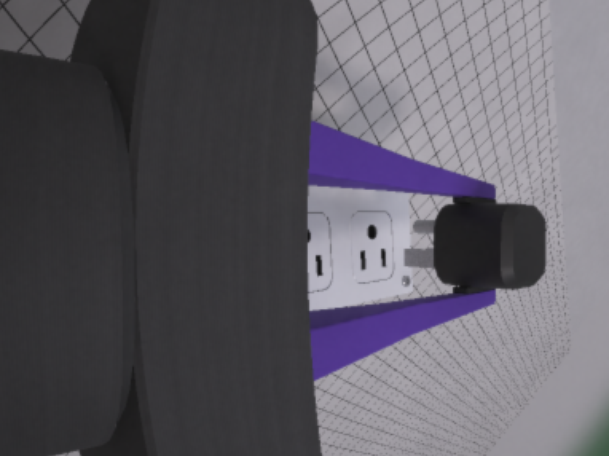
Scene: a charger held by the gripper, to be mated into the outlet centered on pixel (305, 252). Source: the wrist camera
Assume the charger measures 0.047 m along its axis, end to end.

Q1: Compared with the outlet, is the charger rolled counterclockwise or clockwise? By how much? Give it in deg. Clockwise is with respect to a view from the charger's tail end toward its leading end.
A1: 2 degrees clockwise

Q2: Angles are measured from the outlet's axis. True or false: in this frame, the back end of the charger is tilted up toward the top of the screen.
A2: False

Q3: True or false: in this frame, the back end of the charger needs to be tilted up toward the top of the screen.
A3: True

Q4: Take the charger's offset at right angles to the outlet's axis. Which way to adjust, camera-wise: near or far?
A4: Near.

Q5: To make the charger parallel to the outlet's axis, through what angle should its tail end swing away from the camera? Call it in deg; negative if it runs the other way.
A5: 2

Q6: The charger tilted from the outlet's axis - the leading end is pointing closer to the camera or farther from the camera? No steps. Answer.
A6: farther

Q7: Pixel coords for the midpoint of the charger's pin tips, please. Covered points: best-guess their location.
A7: [416, 242]

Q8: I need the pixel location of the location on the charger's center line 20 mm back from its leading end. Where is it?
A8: [460, 244]

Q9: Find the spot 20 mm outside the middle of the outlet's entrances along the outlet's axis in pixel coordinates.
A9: [343, 252]

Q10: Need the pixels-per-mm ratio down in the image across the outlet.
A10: 2.8

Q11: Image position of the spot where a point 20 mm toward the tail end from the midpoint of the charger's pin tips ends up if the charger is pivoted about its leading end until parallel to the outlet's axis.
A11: [461, 241]

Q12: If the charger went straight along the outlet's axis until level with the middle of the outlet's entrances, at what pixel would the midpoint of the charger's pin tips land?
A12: [358, 243]

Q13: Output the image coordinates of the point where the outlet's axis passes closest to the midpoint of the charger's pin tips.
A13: [364, 252]

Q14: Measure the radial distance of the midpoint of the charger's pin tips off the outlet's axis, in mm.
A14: 28
